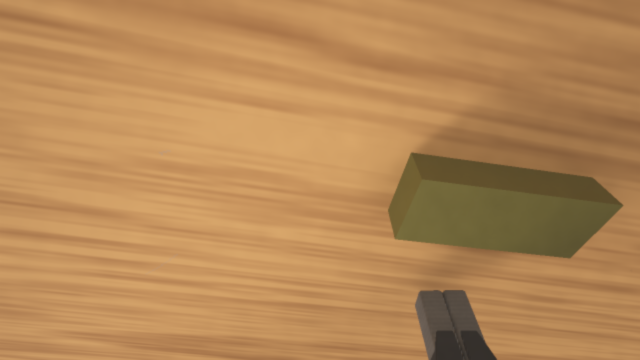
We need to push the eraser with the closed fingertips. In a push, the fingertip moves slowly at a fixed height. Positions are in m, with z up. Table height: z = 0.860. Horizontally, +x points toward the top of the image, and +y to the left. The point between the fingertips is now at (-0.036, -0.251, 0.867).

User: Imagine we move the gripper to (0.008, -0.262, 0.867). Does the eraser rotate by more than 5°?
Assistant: Yes.
